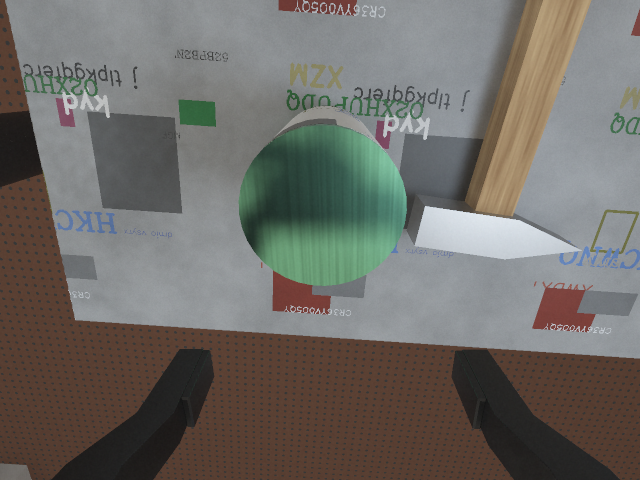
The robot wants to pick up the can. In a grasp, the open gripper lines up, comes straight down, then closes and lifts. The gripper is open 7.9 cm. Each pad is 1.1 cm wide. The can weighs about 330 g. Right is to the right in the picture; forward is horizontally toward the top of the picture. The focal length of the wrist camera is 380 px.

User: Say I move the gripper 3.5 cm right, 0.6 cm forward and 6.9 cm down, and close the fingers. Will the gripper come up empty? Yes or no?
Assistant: Yes

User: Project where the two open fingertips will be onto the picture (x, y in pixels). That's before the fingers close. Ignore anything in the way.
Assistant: [322, 257] and [485, 256]

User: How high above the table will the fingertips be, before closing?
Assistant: 9.5 cm
